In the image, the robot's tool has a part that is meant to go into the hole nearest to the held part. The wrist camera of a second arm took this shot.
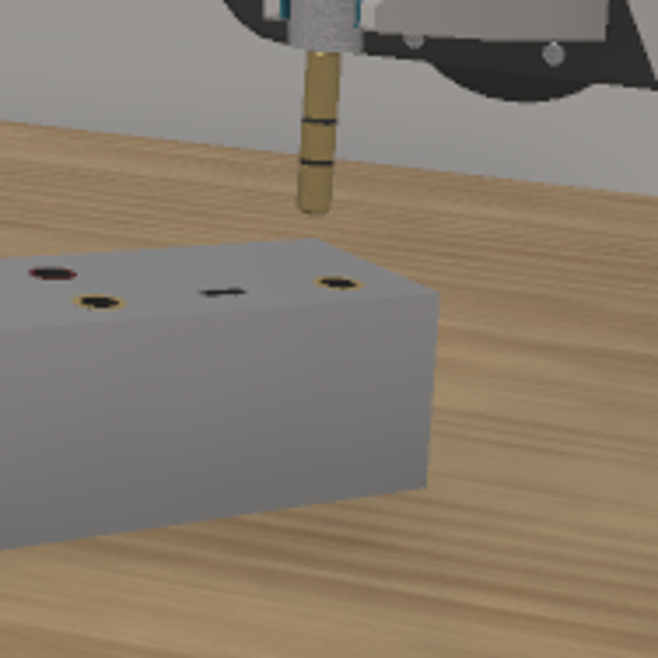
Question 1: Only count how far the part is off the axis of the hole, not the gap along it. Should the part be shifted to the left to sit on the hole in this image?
No
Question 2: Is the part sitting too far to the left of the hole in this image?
Yes
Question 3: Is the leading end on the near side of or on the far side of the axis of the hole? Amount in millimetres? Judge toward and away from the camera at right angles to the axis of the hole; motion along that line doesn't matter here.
Can't tell exactly from this view: probably between 1 mm to the near side and 10 mm to the far side. I'd look again from closer, or from another side.
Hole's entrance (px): (338, 283)
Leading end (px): (313, 212)
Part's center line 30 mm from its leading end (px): (324, 47)
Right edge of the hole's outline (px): (356, 285)
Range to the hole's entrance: 33.8 cm
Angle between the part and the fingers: 90°
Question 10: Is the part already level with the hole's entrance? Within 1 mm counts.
No
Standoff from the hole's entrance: 12 mm
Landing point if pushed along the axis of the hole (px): (308, 277)
